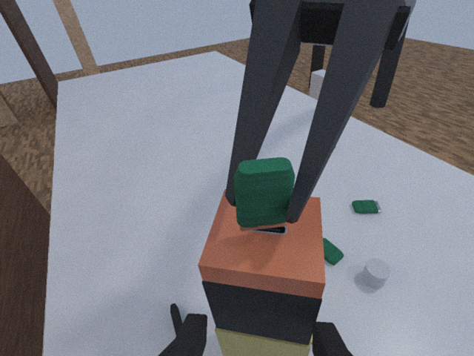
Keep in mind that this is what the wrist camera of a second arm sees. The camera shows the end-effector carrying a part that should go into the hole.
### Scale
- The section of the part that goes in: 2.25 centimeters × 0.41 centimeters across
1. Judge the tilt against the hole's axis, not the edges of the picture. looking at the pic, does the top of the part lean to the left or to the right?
right

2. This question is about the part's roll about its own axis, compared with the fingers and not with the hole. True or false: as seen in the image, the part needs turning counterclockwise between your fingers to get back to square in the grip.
False

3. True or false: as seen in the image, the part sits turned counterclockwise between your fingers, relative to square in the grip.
True

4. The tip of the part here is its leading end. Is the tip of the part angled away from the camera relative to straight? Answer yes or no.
yes

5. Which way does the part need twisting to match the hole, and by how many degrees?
Clockwise, 17.7°

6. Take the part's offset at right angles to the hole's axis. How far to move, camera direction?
4.5 mm away from the camera.

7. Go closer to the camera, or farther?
Farther.

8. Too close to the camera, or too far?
Too close.
